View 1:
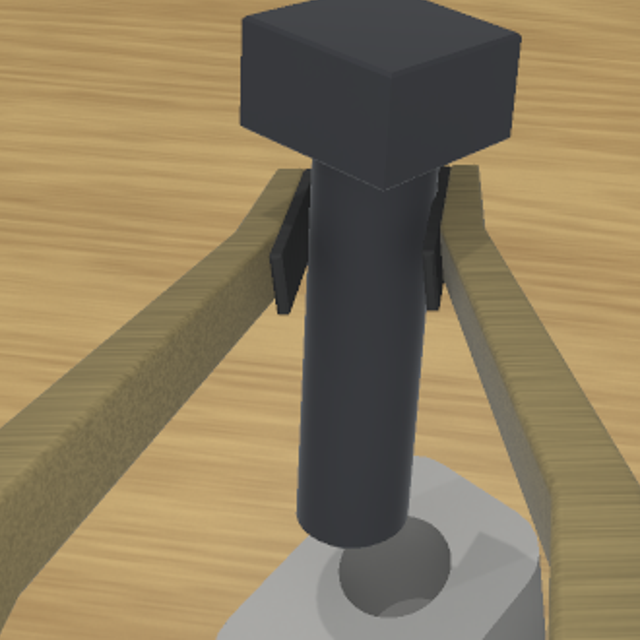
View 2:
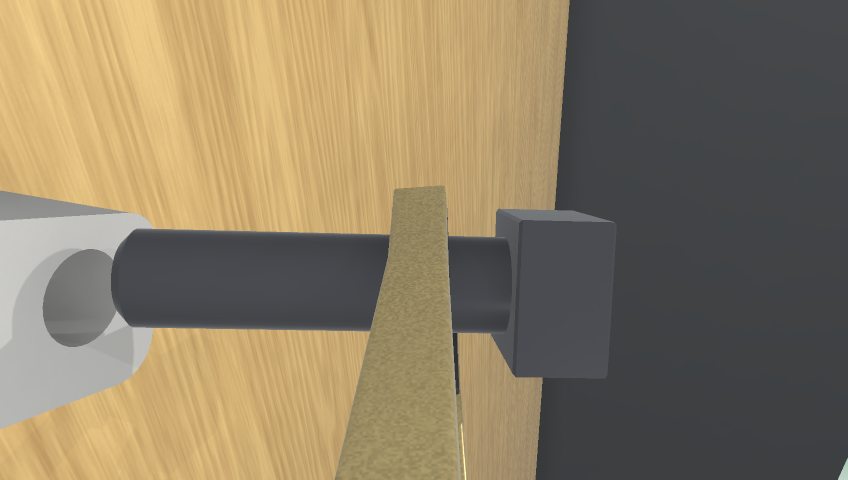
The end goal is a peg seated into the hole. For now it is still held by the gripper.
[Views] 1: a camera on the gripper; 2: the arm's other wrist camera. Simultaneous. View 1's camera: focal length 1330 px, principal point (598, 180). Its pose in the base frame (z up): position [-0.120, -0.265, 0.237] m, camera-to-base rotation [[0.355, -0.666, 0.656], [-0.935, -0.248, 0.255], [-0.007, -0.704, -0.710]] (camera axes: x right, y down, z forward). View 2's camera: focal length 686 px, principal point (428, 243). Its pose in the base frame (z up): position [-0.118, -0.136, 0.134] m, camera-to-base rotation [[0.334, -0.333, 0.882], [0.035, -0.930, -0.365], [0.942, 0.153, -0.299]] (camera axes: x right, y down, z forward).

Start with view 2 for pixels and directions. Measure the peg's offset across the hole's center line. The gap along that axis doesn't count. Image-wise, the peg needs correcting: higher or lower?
Lower
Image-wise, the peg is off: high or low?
High
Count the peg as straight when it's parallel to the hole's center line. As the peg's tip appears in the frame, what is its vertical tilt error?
Tip tilted down
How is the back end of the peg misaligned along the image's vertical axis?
Tilted up
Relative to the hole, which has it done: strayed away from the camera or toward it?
toward
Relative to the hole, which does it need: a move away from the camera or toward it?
away
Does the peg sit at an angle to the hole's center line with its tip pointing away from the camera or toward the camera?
toward
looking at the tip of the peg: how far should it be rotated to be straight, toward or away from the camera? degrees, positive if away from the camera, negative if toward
+19°
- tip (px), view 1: (352, 520)
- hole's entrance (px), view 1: (395, 565)
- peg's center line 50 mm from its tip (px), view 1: (370, 244)
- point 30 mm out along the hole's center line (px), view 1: (371, 464)
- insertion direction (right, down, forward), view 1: [0.01, 0.70, 0.71]
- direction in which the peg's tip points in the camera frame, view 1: [-0.13, 0.90, 0.42]
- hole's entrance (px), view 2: (84, 297)
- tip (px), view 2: (126, 277)
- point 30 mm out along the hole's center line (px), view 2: (222, 328)
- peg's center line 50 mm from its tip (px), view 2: (409, 283)
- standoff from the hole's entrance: 11 mm
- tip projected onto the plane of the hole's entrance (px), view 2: (78, 267)
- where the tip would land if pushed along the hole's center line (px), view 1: (361, 554)
